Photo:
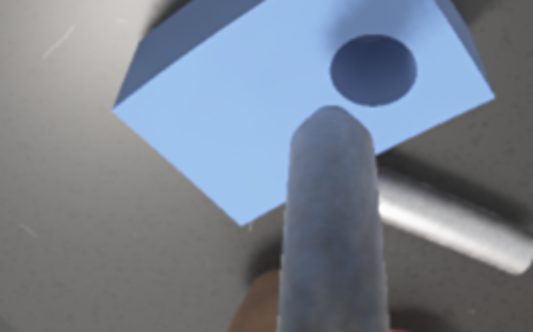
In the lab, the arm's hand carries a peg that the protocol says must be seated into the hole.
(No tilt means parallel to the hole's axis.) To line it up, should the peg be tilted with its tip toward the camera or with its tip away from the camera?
Tilt it 3° with its tip toward the camera.
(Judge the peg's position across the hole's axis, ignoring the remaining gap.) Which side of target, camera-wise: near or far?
Far.
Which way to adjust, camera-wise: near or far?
Near.
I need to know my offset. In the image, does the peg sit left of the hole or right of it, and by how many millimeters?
Left of it, 10.5 mm
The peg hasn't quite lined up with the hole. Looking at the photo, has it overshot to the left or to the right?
It has overshot to the left.
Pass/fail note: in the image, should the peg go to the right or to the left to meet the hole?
To the right
